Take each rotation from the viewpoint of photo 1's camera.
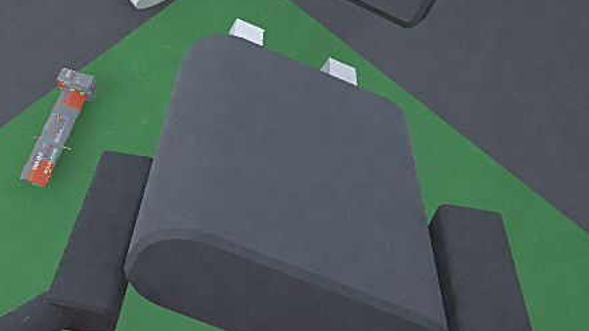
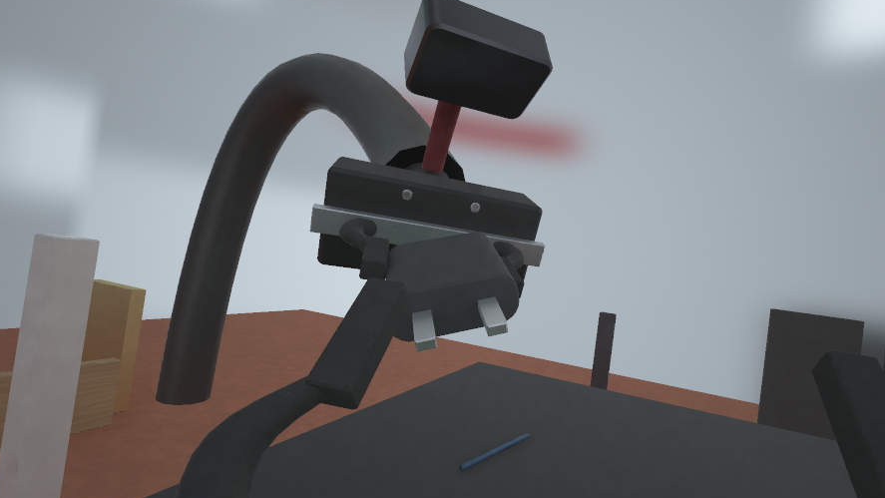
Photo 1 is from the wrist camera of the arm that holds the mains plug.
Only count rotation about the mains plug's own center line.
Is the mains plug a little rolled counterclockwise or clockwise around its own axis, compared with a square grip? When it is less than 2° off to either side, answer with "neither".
Clockwise
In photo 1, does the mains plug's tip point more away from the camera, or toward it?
Away
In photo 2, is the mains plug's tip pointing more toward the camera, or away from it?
Toward
